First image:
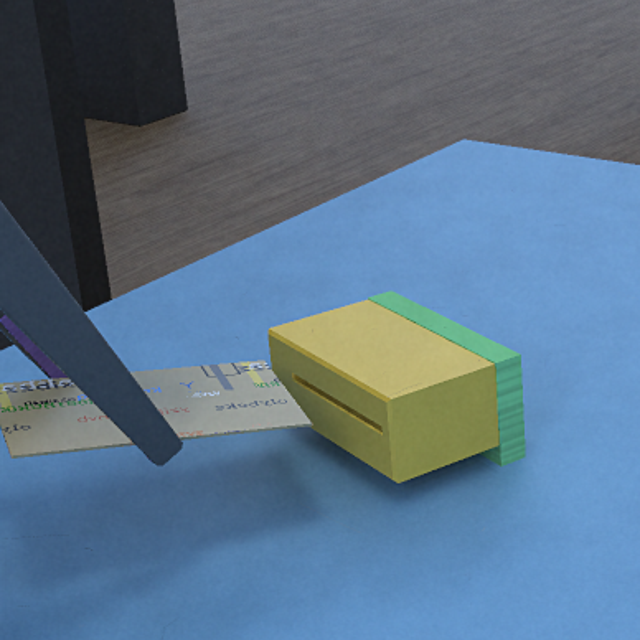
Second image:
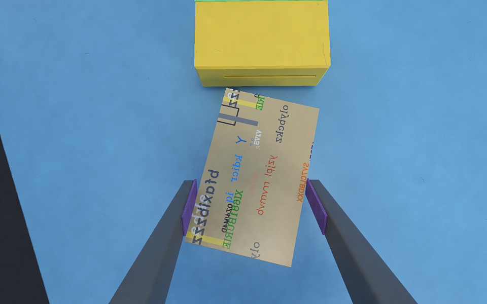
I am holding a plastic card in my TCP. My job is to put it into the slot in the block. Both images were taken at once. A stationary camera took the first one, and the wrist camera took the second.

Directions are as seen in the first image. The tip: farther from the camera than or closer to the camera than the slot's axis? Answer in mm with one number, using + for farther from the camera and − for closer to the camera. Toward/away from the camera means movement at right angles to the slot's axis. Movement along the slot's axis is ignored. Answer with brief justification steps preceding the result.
The first image: tip at (287, 391), slot at (335, 402)
The second image: tip at (272, 98), slot at (269, 76)
Let g be the gap along the axis, d the offset away from the first image's camera, and s the offset downward in the first image
s ≈ -8.2 mm
In the first image it looks 13.0 mm out along the axis: 0.9 g + 0.44 d = 13.0
In the second image it looks 1.3 mm across the axis (right is positive): -0.93 d + 0.38 s = 1.3
Solving: g = 16.8 mm, d = -4.7 mm
=> -4.7
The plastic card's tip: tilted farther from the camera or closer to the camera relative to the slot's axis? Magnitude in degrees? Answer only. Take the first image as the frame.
closer, 9 degrees
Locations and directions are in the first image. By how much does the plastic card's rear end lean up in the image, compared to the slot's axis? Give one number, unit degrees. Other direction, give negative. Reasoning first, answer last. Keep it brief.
Tip at (287, 391)
50 mm back along its center line: (125, 407)
If it were straight, that would be at (139, 439)
The difference has a component of 34.9 px up in the image
At about 3.31 px/mm, that's 34.9 / 3.31 = 10.5 mm
Its rear end leans asin(10.5 / 50) = 12° that way, so its tip points down in the image
=> 12
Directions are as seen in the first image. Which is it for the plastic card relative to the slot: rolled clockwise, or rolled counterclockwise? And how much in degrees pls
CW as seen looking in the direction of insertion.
clockwise, 1 degree
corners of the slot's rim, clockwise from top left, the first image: (293, 374), (380, 427), (381, 433), (293, 380)
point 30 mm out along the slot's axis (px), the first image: (252, 430)
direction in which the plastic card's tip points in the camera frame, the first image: [0.87, -0.08, 0.49]
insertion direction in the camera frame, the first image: [0.74, -0.27, 0.62]
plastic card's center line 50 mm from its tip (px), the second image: (253, 183)
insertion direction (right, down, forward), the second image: [-0.01, -0.99, 0.13]
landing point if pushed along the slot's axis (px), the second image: (271, 70)
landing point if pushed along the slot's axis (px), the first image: (333, 376)
